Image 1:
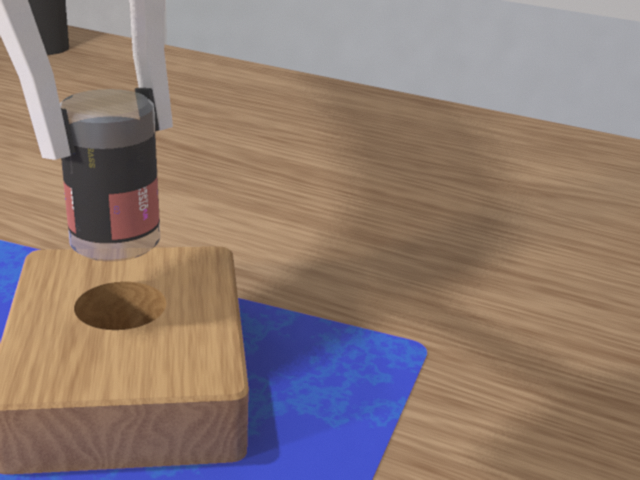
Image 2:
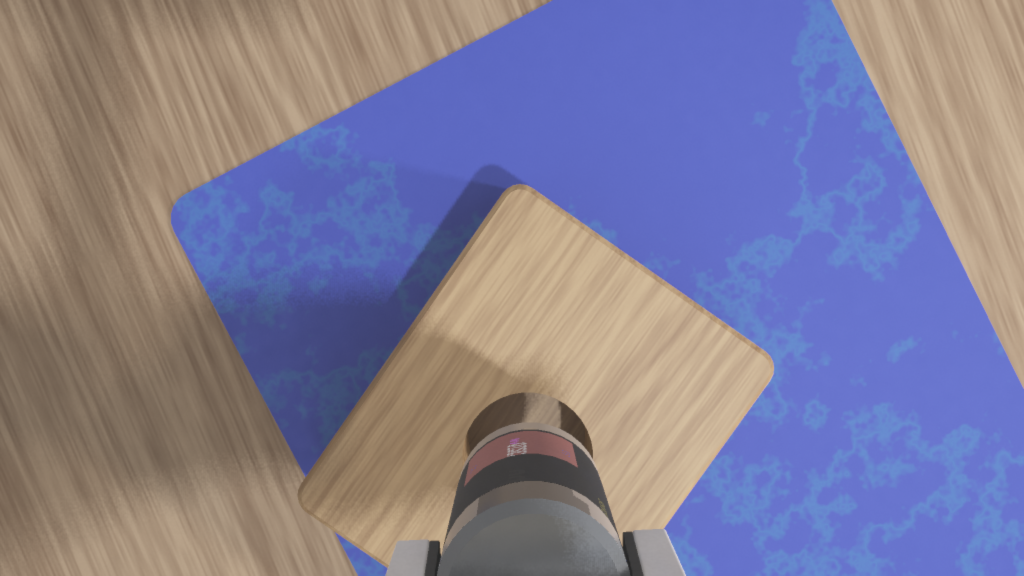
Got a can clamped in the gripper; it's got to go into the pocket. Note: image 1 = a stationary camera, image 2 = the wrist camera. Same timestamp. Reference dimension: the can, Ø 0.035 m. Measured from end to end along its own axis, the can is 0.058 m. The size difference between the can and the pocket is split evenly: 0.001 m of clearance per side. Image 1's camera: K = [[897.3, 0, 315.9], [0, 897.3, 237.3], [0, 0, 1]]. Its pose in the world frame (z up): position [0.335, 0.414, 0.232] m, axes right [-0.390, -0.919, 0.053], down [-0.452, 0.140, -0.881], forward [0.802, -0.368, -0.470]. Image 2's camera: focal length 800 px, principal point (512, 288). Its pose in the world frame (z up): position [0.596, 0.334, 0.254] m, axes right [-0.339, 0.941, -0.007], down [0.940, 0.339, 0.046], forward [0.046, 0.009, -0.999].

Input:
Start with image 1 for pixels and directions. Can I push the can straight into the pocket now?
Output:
Yes. It's lined up and straight, so guide it straight in.
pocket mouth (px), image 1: (120, 304)
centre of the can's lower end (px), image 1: (115, 243)
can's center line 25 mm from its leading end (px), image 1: (111, 184)
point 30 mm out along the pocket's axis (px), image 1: (116, 240)
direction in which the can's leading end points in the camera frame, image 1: [-0.03, 0.89, 0.45]
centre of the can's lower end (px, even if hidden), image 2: (529, 489)
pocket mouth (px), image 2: (527, 457)
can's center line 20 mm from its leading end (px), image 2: (530, 519)
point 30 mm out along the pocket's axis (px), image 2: (529, 488)
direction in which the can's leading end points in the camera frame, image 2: [0.01, -0.08, 1.00]
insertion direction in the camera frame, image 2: [0.01, -0.05, 1.00]
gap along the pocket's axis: 29 mm
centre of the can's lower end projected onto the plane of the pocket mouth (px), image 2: (528, 459)
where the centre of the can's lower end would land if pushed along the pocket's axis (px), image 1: (119, 304)
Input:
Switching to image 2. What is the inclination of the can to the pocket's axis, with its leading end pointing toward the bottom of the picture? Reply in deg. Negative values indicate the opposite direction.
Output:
-2
